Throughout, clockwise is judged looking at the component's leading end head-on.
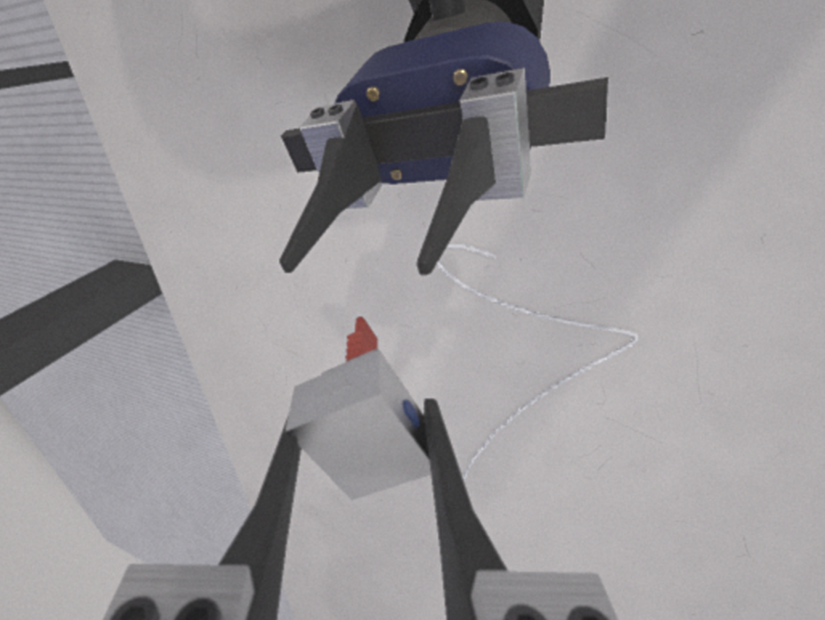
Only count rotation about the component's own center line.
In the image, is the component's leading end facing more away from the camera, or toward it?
away

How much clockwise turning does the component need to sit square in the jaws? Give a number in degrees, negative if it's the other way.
-30
